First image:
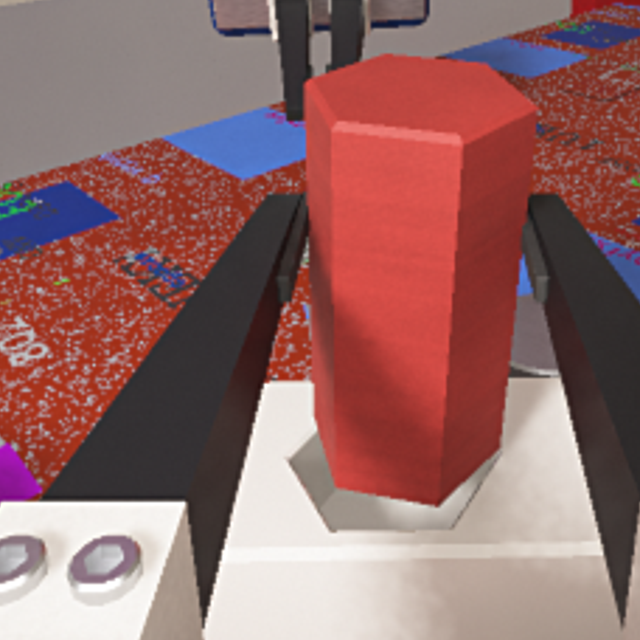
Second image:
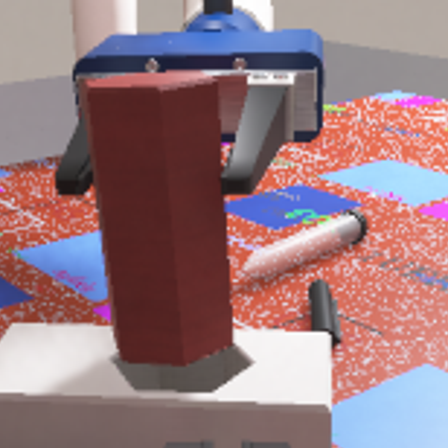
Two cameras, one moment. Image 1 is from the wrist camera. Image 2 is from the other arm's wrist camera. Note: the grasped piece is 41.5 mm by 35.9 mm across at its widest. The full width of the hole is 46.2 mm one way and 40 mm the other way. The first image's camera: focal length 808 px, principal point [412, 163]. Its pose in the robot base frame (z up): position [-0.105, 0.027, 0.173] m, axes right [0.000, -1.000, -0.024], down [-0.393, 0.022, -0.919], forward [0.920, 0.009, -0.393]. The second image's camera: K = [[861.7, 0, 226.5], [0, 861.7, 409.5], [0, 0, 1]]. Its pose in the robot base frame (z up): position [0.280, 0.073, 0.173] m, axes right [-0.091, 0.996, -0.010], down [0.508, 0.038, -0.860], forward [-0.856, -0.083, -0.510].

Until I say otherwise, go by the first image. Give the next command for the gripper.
Swing the grasped piece's top 3.2° left and 3.6° away from the camera, pivoting on its leading end. Twist it 11.4° counterclockwise, as seen from its top. Shift the grasped piece 2.7 mm left. Then push it straight in.
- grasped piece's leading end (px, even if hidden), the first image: [404, 435]
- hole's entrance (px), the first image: [393, 453]
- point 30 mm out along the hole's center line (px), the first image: [388, 339]
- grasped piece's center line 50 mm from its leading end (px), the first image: [412, 238]
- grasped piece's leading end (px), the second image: [172, 343]
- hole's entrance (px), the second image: [181, 360]
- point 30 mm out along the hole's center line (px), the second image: [178, 273]
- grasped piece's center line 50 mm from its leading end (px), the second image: [157, 187]
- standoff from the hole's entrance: 5.6 mm
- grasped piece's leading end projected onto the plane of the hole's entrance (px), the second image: [173, 359]
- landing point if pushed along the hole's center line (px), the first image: [405, 455]
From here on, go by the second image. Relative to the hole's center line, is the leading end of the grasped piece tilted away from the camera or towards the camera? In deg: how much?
towards, 4.0°
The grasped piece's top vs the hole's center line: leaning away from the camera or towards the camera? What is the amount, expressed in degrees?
away, 4.0°
